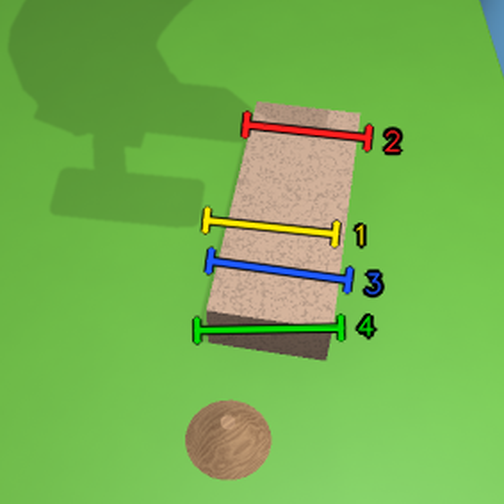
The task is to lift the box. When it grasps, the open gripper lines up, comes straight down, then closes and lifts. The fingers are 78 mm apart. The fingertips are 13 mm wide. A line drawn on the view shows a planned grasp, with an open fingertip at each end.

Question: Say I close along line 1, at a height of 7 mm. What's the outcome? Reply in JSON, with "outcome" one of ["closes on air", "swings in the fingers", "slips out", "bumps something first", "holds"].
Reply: {"outcome": "bumps something first"}
